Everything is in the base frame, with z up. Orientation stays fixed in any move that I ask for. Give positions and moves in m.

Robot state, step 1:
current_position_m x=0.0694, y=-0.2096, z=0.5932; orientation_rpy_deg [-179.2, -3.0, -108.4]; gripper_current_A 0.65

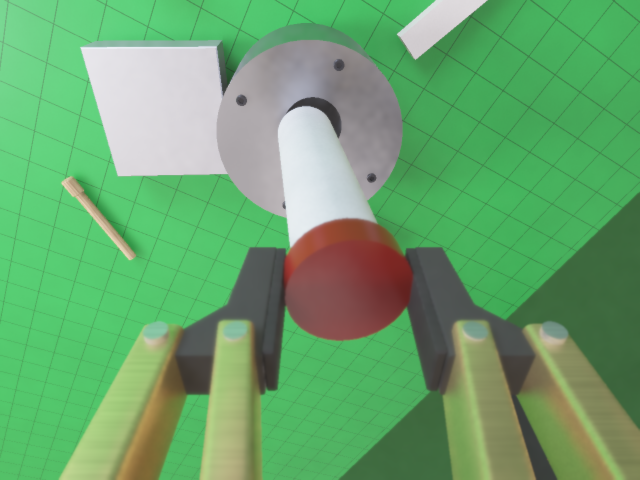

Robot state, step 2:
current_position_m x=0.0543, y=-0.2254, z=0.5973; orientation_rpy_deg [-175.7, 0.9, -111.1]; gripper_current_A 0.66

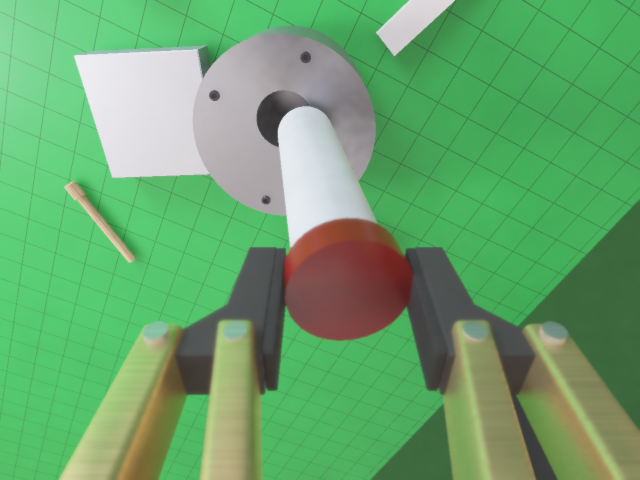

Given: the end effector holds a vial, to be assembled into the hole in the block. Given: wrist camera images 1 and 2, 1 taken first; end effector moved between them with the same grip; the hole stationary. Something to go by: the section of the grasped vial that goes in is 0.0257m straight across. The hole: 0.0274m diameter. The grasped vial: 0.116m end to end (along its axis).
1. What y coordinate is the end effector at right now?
-0.2254 m
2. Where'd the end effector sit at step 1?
x=0.0694, y=-0.2096, z=0.5932
